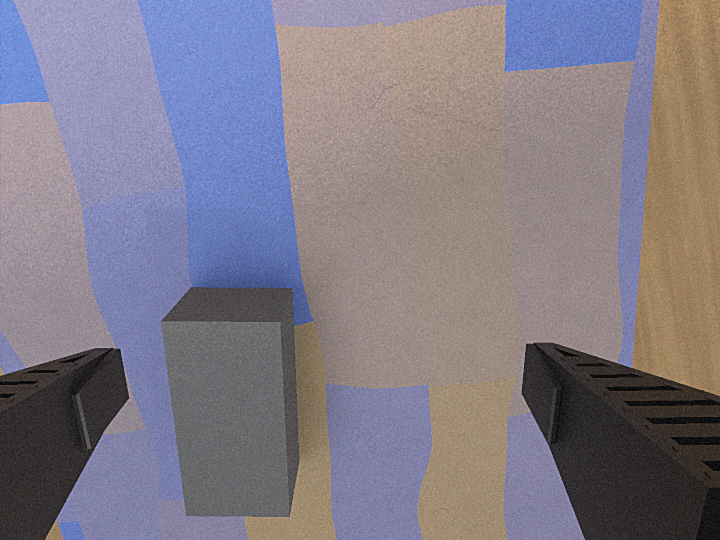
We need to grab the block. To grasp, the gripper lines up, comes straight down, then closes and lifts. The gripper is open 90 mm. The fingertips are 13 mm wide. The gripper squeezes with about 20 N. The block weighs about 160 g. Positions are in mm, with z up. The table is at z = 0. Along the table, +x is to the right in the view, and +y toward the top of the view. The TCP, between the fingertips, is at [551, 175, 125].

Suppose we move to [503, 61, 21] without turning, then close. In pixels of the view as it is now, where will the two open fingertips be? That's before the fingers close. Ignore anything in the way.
[153, 470] and [338, 468]

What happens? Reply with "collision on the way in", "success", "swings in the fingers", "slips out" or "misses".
success
